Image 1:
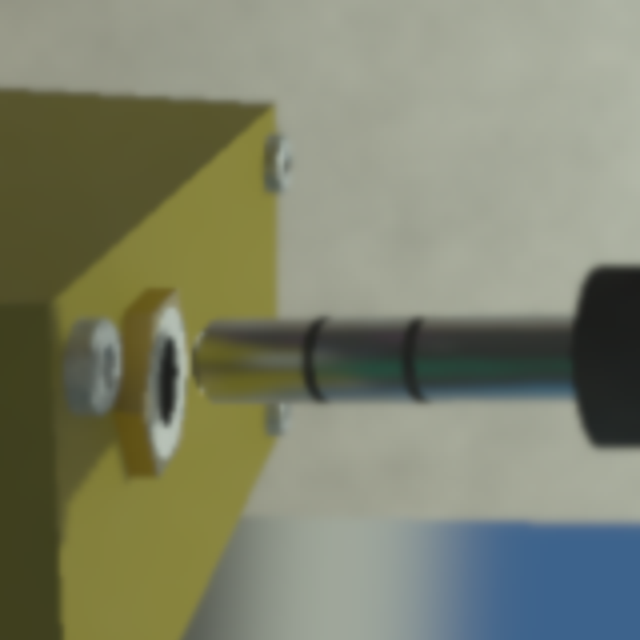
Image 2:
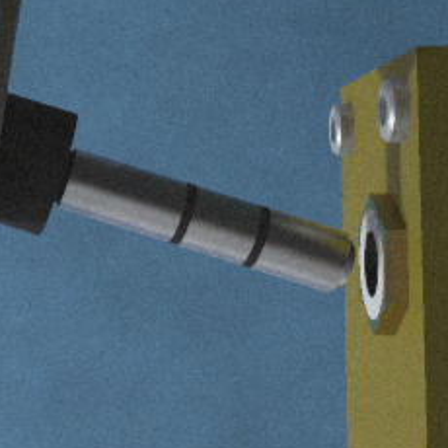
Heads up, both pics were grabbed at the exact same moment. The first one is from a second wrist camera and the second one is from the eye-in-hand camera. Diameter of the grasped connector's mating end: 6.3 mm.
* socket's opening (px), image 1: (168, 382)
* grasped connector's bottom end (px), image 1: (207, 361)
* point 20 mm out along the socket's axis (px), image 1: (446, 390)
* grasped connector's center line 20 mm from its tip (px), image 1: (465, 358)
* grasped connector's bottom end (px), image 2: (345, 264)
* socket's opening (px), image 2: (371, 263)
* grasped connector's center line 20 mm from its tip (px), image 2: (152, 204)
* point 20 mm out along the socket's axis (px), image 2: (168, 260)
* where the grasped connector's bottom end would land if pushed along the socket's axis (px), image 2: (374, 265)
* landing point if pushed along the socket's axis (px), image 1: (167, 360)
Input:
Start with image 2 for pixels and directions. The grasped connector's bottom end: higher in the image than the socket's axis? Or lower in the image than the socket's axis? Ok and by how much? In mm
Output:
lower, 0.1 mm
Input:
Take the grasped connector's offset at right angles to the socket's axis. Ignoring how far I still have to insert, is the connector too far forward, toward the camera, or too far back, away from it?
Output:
It's too far forward.
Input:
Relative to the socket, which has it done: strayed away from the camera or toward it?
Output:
toward
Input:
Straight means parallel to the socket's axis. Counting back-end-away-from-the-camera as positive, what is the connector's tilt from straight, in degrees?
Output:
-8.9 degrees
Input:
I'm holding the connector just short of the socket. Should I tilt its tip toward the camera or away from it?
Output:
Toward the camera.
